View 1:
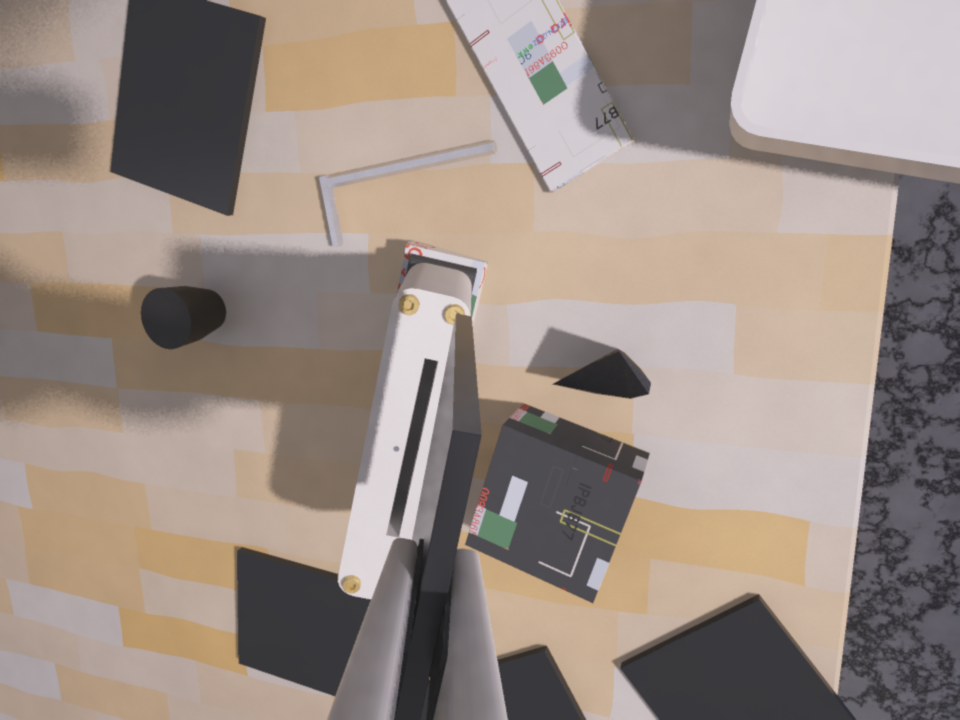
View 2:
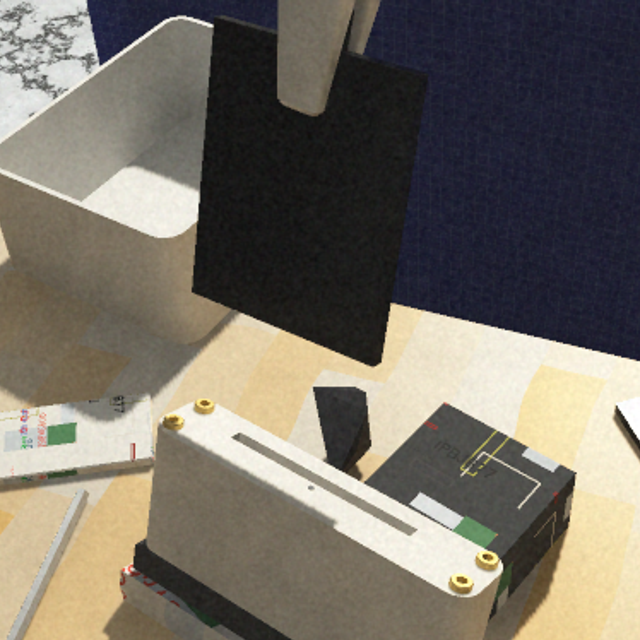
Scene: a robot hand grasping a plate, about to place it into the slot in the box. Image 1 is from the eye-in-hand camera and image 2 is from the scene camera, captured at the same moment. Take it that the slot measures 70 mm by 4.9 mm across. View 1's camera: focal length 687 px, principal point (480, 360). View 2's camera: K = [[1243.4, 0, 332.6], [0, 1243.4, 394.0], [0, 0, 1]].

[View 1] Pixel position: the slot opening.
(411, 451)

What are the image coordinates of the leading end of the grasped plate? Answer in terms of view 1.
(440, 432)

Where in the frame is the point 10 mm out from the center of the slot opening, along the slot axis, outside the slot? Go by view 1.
(408, 464)

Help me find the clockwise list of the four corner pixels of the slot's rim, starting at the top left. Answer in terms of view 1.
(424, 357), (438, 360), (399, 537), (385, 535)

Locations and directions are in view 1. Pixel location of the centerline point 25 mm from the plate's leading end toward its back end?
(437, 469)

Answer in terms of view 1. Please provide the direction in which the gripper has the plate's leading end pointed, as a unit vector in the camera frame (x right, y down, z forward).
[-0.03, -0.27, 0.96]

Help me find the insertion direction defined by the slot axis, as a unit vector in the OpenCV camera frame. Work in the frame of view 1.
[0.00, -0.31, 0.95]

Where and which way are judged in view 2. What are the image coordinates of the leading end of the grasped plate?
(282, 326)

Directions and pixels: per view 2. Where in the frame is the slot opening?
(321, 481)

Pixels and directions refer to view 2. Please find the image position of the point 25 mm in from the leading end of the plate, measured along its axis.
(292, 251)

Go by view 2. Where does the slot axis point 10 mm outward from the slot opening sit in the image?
(326, 455)

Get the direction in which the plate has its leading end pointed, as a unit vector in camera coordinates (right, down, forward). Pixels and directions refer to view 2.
[-0.13, 0.87, 0.47]

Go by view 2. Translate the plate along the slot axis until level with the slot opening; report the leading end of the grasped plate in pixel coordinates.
(265, 436)

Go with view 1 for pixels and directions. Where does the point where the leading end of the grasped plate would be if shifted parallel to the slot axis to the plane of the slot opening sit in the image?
(446, 383)

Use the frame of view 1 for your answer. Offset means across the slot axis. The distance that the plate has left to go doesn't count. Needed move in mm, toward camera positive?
-27.3 mm

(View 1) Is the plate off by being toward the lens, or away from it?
Toward the lens, 27.3 mm.

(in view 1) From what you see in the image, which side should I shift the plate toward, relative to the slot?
The left

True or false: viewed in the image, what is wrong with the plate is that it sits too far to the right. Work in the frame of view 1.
True

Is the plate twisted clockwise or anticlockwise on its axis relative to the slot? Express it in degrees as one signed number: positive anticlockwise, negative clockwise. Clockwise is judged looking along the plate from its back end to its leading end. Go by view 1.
1.7

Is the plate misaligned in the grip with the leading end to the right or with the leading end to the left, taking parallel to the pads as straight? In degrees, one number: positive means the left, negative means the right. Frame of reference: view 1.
0.9

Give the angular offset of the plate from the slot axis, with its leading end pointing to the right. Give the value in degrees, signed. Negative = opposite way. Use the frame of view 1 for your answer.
-1.0

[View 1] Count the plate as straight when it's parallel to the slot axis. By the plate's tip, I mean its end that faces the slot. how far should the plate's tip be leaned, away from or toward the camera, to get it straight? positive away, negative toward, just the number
-2.7°

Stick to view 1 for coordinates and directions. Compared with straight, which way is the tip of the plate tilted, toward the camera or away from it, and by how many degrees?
Away from the camera, 2.7°
